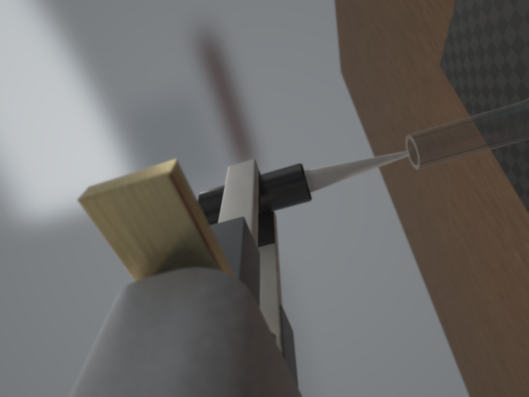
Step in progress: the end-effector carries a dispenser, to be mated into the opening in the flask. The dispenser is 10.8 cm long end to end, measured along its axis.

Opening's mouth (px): [412, 152]
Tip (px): [408, 153]
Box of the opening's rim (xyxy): [407, 139, 417, 165]
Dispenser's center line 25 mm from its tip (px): [357, 167]
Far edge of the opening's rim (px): [408, 153]
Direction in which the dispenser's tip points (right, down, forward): [0.95, -0.26, -0.17]
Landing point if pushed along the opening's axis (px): [412, 152]
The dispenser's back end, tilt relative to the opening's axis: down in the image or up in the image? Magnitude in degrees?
Up, 0.1°
